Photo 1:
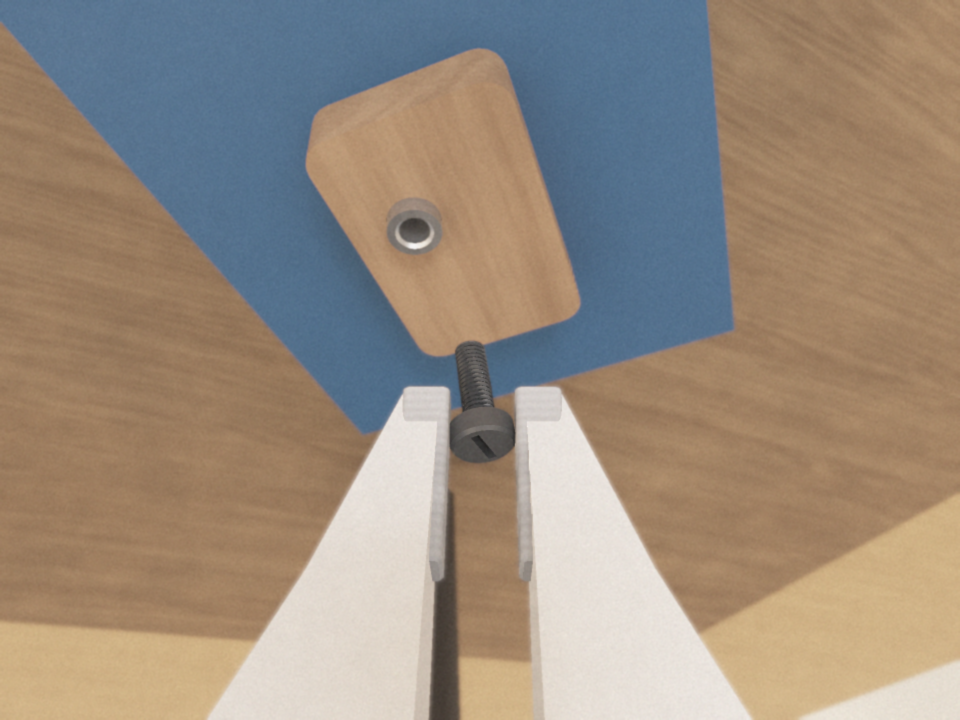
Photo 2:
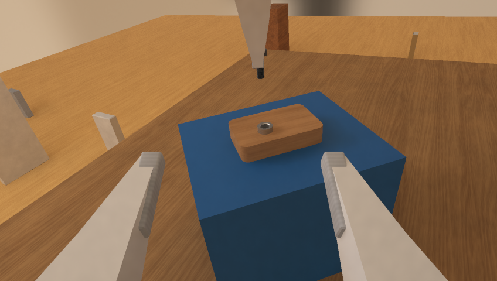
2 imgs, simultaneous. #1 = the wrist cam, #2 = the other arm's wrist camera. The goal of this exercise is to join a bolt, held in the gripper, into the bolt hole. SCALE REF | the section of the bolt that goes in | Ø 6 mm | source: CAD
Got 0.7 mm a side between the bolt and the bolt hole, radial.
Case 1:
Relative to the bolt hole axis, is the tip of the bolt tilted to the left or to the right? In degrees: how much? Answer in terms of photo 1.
2 deg left

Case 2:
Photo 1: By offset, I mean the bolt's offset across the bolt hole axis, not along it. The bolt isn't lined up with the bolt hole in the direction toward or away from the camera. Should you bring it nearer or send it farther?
Farther

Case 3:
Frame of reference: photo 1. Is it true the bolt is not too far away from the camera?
Yes

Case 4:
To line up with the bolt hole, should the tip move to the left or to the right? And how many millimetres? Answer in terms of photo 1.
10 mm left

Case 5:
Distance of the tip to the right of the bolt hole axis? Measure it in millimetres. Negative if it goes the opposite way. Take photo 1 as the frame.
10

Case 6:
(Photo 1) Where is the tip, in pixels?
(469, 349)

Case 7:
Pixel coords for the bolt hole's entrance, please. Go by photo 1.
(414, 233)

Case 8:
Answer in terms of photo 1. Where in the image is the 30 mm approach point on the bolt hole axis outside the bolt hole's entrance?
(416, 326)

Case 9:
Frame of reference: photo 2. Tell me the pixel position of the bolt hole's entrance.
(264, 125)

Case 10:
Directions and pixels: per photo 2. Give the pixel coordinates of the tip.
(260, 77)

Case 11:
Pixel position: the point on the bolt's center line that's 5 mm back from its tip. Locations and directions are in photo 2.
(260, 71)

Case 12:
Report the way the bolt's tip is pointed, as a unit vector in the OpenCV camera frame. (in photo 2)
[0.08, 0.85, 0.52]

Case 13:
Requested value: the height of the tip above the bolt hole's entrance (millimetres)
38

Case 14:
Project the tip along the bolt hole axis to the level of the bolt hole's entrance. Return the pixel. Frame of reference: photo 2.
(264, 119)

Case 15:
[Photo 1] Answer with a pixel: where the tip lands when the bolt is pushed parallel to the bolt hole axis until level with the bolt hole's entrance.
(458, 229)
